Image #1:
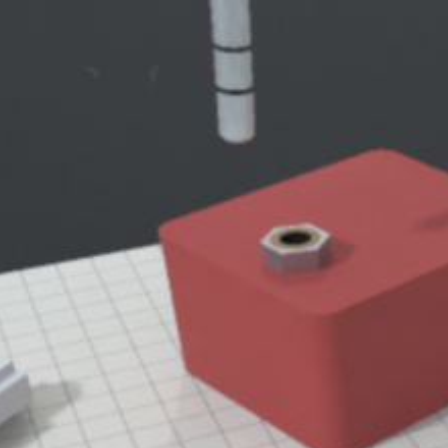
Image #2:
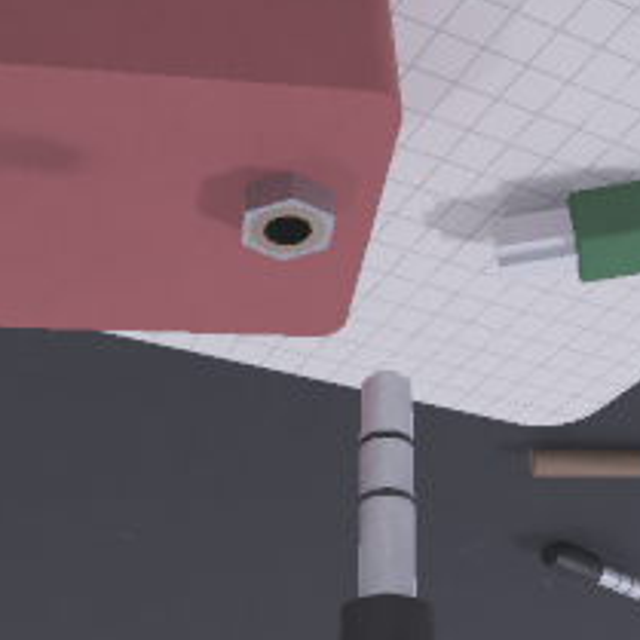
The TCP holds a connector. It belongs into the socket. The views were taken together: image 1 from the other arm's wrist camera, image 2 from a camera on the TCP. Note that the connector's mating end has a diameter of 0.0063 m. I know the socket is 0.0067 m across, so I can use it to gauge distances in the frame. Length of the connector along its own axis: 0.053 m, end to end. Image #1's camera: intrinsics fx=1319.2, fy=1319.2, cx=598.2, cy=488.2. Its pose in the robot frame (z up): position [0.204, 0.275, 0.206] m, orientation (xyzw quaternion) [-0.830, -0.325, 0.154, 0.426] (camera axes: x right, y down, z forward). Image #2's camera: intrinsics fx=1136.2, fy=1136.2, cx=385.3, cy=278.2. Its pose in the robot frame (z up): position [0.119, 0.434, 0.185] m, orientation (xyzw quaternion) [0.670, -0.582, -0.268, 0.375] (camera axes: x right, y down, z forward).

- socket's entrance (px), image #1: x=295, y=238
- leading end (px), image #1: x=237, y=138
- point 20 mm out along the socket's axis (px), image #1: x=283, y=143
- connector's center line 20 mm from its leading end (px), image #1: x=231, y=27
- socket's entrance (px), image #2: x=287, y=230
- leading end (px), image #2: x=386, y=380
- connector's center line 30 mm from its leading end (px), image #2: x=387, y=612
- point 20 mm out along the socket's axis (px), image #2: x=292, y=354
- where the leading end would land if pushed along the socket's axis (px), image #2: x=372, y=224
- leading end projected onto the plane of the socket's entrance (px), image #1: x=255, y=260
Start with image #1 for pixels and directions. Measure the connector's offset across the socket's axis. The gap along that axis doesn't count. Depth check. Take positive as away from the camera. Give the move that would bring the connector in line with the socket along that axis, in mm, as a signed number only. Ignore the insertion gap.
+8.3
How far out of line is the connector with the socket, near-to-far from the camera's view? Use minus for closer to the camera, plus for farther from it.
-8.3 mm
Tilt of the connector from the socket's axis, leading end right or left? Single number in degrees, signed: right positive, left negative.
-5
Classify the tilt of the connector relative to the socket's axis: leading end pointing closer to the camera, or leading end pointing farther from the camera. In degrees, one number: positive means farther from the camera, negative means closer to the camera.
-1
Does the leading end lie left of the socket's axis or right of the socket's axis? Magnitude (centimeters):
left, 0.83 cm
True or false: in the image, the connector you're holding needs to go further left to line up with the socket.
False
